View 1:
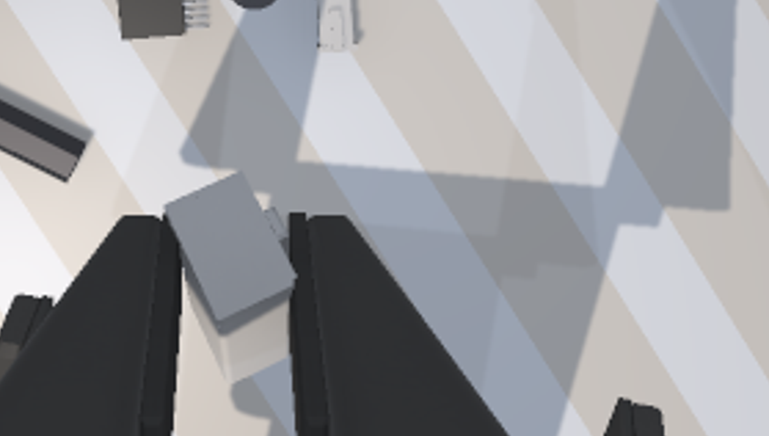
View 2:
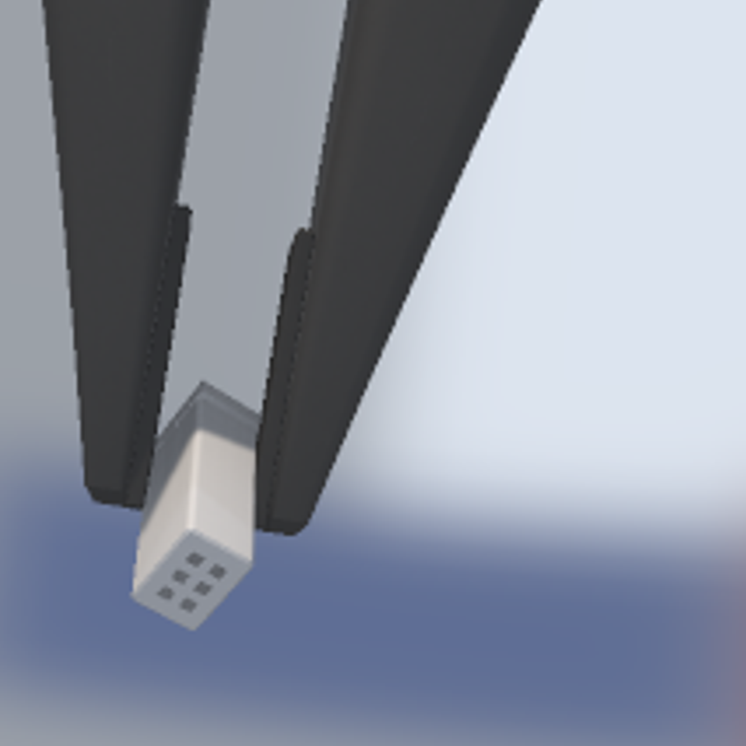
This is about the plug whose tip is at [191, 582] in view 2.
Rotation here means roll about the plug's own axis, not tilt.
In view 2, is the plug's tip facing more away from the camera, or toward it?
toward
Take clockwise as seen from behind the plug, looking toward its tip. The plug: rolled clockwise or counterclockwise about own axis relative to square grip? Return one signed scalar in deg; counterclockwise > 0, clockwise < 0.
25
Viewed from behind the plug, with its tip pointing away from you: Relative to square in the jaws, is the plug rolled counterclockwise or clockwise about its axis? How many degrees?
counterclockwise, 25 degrees
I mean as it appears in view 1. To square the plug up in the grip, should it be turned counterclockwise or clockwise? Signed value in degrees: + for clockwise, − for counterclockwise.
25
